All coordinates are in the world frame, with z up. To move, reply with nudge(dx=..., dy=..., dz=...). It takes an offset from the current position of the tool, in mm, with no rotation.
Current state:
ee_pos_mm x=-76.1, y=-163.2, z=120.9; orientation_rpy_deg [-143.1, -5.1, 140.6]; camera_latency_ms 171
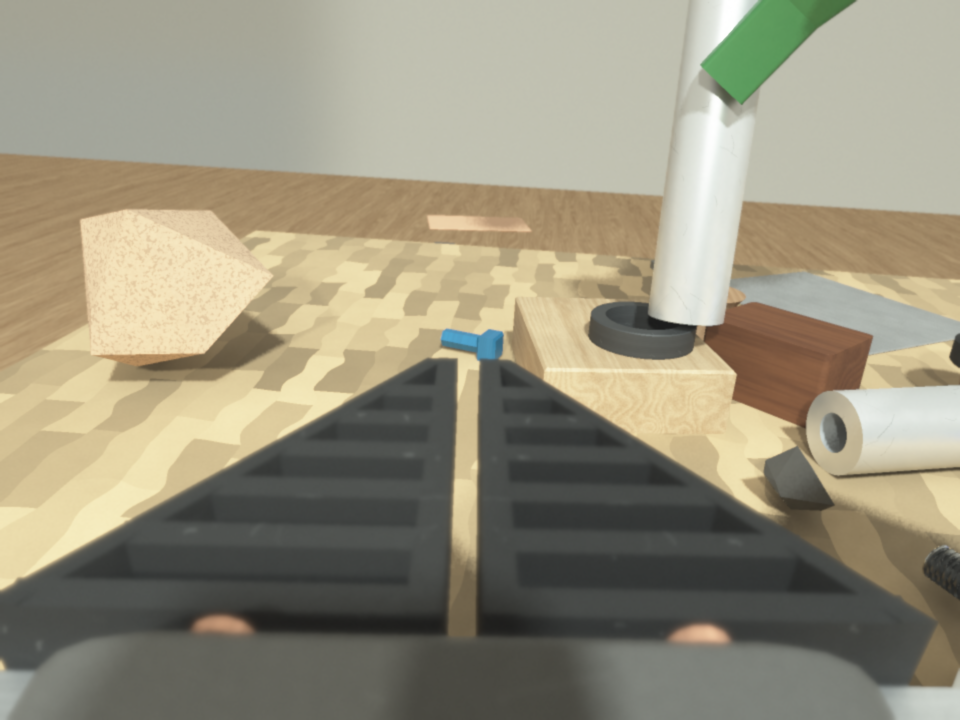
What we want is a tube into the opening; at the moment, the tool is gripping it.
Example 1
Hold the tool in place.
nudge(dx=0.0, dy=0.0, dz=0.0)
